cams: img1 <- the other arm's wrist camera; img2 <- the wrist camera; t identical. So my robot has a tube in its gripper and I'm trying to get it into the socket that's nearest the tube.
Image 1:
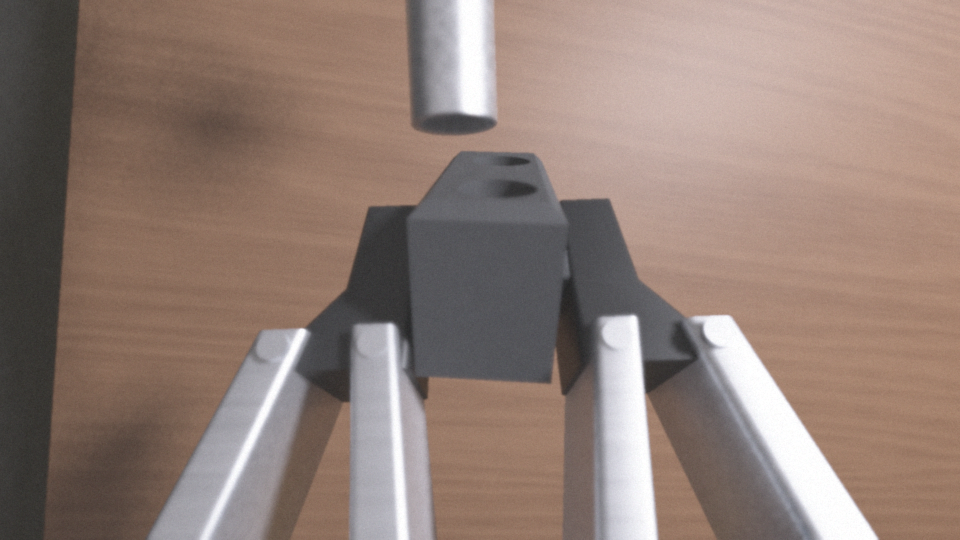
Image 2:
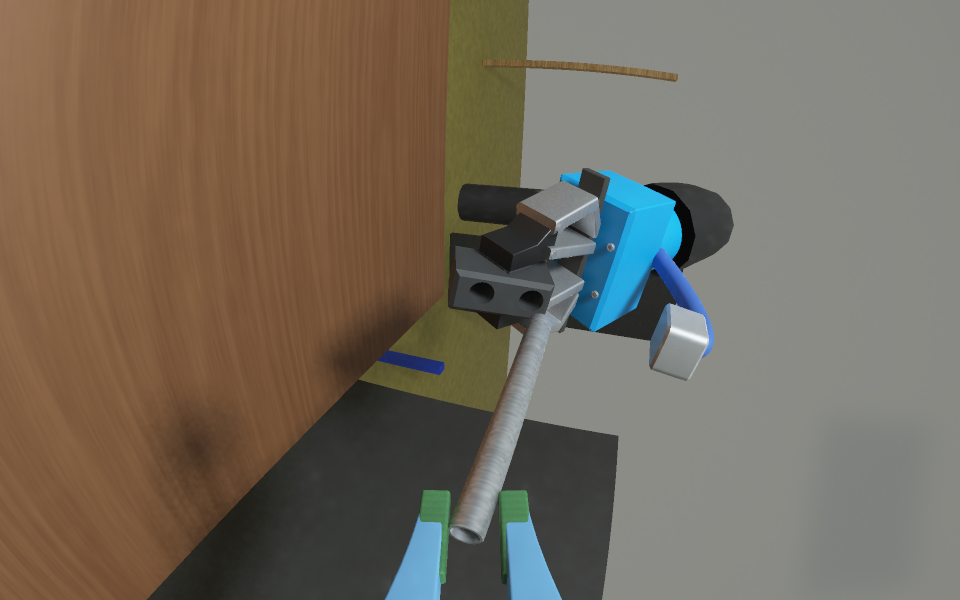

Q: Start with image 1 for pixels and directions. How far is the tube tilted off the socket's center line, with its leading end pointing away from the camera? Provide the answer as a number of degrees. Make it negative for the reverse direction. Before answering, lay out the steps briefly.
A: If it were straight, the tube would be seen about 85° from end-on
It's seen about 105° from end-on
Its back end leans 105 - 85 = 20° further from the camera, so its leading end points nearer to the camera
Answer: -20

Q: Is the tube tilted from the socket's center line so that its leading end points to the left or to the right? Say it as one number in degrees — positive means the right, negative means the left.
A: 3

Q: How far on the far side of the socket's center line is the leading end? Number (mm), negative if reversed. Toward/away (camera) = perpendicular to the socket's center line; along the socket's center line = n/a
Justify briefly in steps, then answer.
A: Image 1: leading end at (454, 124), socket at (497, 187)
Image 2: leading end at (540, 323), socket at (531, 301)
Let g be the gap along the axis, d the offset away from image 1's camera, and s the offset to the right in image 1
s ≈ -6.4 mm
In image 1 it looks 8.2 mm out along the axis: 0.97 g + 0.22 d + 0.01 s = 8.2
In image 2 it looks 1.1 mm across the axis (right is positive): -0.9 d + 0.43 s = 1.1
Solving: g = 9.5 mm, d = -4.3 mm
Answer: -4.3

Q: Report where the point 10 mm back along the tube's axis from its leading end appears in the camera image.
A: (451, 48)

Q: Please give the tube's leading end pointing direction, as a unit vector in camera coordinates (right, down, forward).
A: [0.04, 1.00, 0.07]

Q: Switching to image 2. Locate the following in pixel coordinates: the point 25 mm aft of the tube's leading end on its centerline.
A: (529, 354)

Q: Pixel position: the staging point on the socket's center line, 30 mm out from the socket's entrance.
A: (541, 337)

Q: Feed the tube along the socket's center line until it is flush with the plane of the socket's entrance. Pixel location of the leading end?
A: (536, 312)

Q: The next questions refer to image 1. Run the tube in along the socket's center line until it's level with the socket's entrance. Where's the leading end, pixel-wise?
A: (454, 194)
